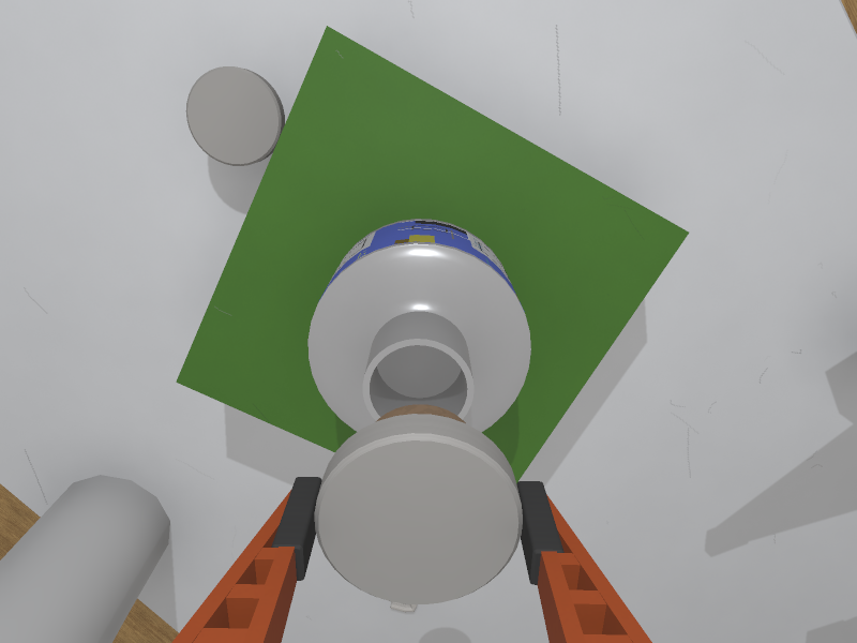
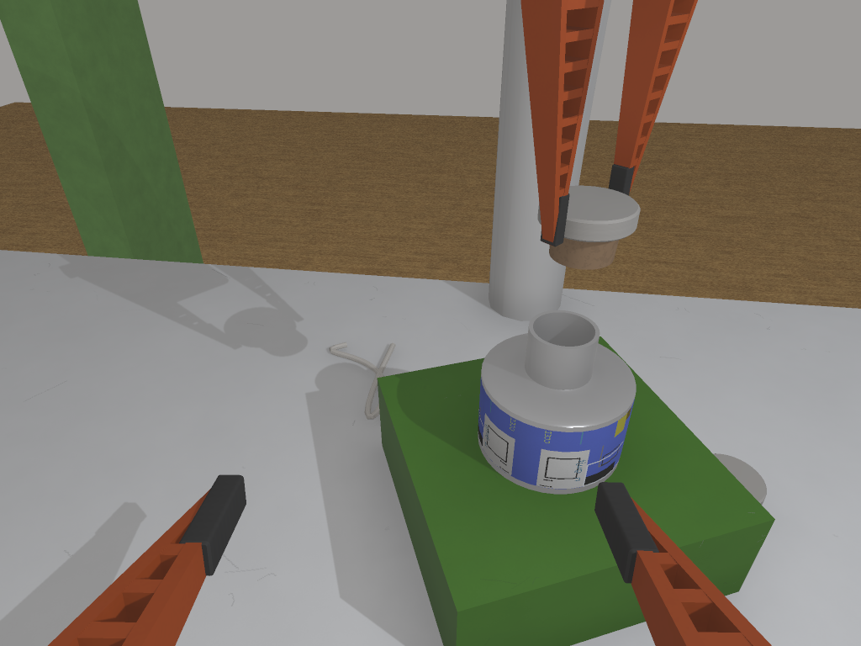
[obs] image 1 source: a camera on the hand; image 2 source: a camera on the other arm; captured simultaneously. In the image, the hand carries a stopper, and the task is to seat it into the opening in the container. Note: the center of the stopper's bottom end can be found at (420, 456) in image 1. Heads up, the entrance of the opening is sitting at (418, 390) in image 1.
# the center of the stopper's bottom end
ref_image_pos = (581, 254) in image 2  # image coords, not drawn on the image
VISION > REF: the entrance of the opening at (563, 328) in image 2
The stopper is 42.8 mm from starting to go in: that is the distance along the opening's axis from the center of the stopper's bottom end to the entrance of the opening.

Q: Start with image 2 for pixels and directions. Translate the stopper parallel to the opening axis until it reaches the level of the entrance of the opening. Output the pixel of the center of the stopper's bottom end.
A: (569, 332)

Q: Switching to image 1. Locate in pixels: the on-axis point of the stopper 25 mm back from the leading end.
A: (418, 526)

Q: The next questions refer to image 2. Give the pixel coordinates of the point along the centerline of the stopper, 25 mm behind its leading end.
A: (589, 202)

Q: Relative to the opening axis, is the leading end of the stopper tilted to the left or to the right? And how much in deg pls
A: 0 degrees

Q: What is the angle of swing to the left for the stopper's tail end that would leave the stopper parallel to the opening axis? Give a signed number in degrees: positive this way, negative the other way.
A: 0

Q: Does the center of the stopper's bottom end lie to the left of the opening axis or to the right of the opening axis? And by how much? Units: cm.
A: right, 0.28 cm

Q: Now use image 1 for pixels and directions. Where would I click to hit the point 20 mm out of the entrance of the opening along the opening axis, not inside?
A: (417, 422)

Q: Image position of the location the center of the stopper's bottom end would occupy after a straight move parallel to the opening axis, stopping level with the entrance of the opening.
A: (421, 379)

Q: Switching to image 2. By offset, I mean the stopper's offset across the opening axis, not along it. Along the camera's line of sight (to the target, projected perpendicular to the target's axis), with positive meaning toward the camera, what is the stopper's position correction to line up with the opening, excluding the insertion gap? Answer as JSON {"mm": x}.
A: {"mm": -2.9}

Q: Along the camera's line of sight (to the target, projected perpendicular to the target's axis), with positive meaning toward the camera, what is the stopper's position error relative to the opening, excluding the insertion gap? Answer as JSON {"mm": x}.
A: {"mm": 2.9}

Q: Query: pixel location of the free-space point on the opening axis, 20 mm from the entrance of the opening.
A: (569, 294)

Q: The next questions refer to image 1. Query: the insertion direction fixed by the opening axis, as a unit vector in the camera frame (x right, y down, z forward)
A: [0.00, -0.34, 0.94]

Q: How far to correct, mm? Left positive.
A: 1.0 mm

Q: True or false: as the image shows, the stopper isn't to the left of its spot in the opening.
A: True
